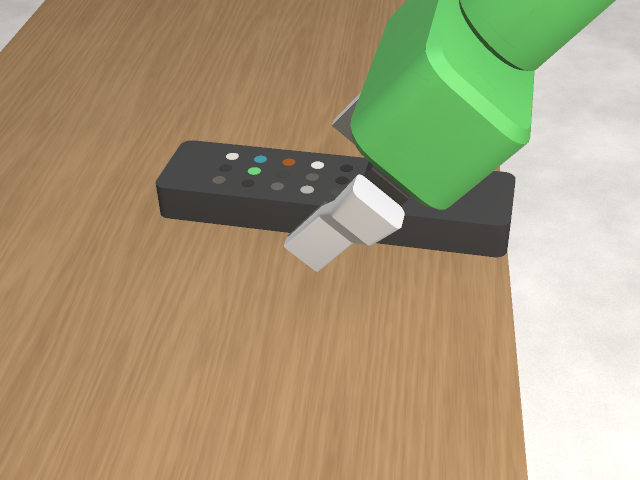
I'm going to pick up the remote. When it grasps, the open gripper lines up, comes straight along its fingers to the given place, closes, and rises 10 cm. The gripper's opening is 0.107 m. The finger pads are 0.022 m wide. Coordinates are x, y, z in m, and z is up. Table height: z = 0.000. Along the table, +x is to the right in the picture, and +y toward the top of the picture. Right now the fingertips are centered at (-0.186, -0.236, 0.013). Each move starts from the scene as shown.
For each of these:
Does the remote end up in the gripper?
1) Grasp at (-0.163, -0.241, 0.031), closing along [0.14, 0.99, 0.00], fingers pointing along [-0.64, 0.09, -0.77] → No
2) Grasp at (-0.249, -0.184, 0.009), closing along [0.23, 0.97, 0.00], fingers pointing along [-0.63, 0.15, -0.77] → No
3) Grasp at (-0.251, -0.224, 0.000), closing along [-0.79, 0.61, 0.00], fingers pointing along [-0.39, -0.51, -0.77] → No
